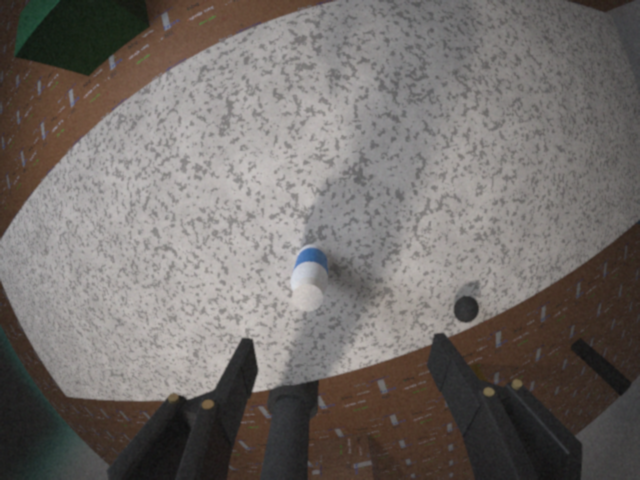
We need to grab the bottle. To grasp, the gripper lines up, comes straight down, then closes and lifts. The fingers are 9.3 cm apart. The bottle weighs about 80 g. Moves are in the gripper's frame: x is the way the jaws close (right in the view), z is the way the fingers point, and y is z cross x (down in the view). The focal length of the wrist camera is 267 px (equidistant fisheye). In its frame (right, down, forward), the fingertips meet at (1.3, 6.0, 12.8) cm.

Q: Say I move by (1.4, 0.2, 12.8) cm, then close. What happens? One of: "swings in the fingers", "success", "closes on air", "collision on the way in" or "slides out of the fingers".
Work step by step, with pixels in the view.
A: Open fingertips: (300, 271) and (396, 269)
Their height above the table: 9.0 cm
Way in: a finger hits the bottle at (299, 291).
Answer: collision on the way in
